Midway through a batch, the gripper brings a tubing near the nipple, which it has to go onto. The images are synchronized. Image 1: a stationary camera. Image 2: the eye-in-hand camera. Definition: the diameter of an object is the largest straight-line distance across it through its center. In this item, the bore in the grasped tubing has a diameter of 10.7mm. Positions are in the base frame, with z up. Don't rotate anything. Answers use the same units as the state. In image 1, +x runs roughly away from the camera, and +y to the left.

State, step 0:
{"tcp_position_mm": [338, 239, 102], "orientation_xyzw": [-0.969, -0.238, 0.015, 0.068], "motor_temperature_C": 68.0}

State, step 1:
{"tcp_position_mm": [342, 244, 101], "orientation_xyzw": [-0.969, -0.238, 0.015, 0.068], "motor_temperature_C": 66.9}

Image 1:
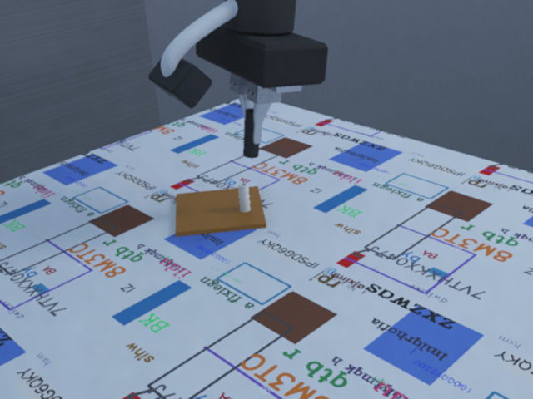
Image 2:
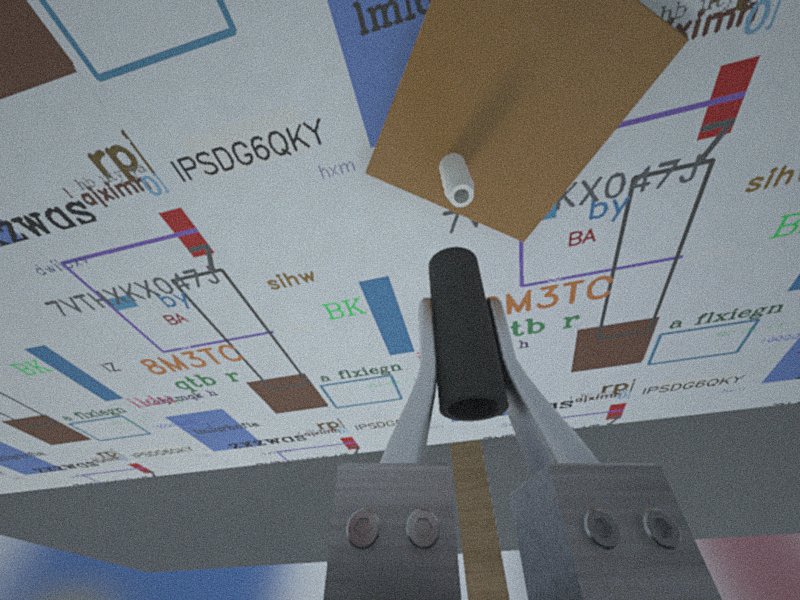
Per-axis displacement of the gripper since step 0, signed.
[4, 5, -1]
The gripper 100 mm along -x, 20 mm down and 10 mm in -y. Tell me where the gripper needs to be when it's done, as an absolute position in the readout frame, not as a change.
[242, 234, 81]
